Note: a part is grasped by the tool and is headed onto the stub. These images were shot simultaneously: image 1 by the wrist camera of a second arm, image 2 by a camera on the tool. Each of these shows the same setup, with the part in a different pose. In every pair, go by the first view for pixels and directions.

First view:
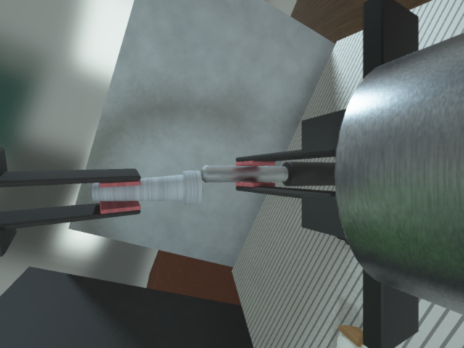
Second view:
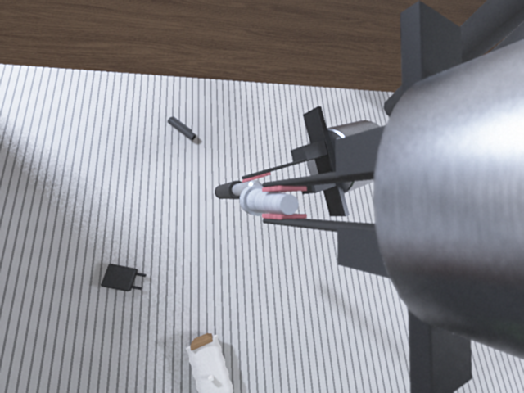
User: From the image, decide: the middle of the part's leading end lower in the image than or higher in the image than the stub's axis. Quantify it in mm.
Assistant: Lower, 7.8 mm
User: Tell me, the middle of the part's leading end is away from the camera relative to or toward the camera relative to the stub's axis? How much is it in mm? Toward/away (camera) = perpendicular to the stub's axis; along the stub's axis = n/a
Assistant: Away, 4.8 mm
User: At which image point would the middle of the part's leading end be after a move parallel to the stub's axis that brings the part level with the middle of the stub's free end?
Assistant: (200, 186)

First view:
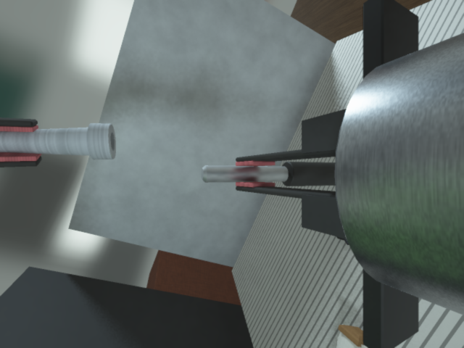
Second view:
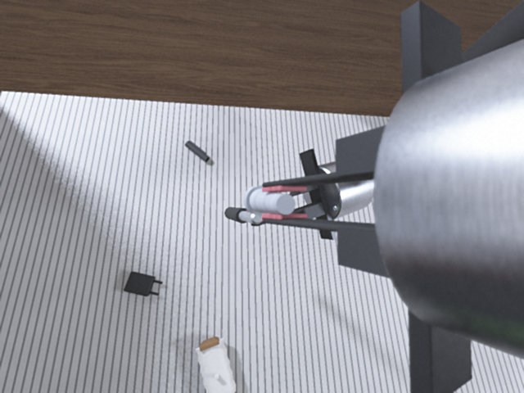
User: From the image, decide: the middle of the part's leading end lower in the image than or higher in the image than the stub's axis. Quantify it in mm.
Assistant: Higher, 17.8 mm
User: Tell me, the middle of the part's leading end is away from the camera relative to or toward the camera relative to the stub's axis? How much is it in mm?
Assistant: Away, 9.3 mm
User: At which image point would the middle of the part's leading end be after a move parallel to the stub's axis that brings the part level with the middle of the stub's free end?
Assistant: (199, 145)

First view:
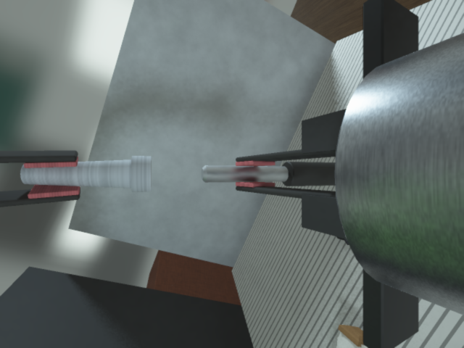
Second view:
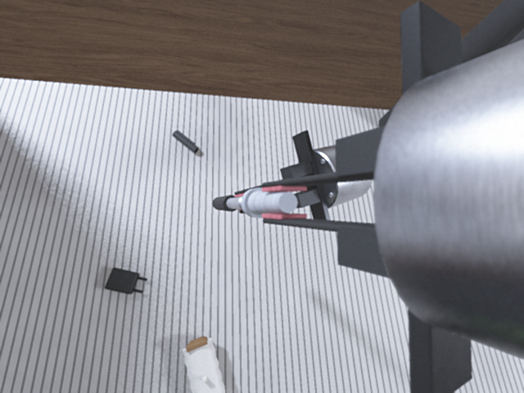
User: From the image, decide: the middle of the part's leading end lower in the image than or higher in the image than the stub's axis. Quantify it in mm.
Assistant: 0.0 mm
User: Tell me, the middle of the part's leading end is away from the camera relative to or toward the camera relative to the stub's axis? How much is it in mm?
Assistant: 0.0 mm
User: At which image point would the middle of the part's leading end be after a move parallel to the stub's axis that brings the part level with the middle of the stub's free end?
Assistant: (202, 173)

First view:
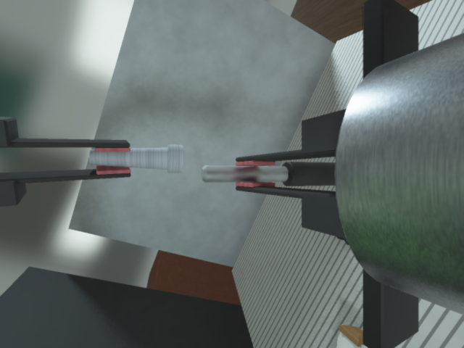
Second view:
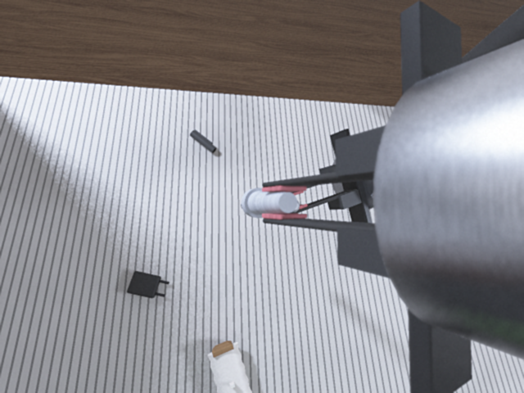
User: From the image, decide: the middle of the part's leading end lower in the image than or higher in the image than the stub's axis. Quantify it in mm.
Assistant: Higher, 9.7 mm
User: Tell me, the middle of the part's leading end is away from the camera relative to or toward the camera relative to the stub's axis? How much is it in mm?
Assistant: Away, 31.9 mm
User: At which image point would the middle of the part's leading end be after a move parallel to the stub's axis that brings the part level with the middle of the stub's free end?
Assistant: (193, 159)
